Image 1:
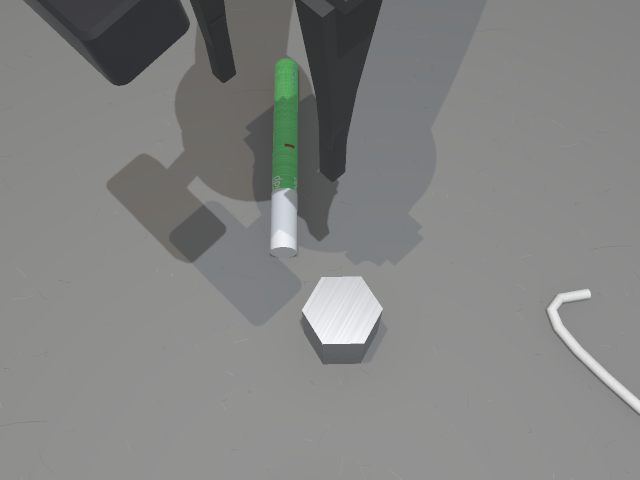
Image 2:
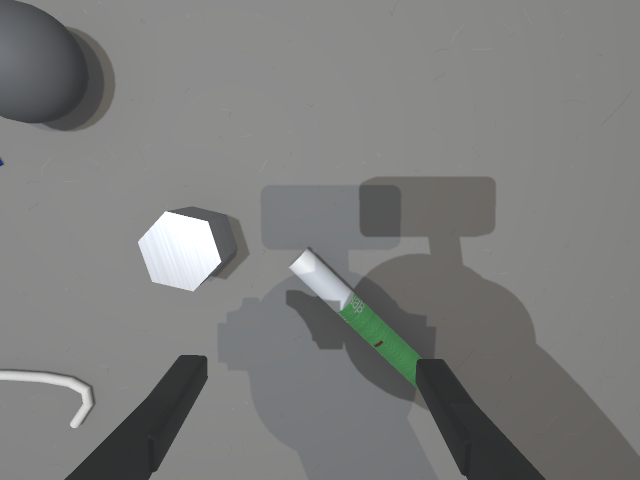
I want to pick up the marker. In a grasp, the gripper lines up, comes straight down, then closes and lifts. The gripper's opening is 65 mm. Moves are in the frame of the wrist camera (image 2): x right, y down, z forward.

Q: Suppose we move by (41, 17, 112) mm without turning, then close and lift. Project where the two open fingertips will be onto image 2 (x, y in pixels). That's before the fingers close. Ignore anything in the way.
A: (329, 334) and (437, 335)

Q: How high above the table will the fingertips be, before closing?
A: 14 mm

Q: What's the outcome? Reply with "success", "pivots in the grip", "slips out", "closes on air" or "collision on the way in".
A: slips out

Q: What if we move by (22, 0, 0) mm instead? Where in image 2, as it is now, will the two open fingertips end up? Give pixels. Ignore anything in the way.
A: (278, 367) and (485, 371)

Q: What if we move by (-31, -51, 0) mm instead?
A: (107, 204) and (315, 208)

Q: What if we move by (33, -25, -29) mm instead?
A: (310, 301) and (582, 305)

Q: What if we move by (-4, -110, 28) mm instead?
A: (217, 57) and (386, 62)
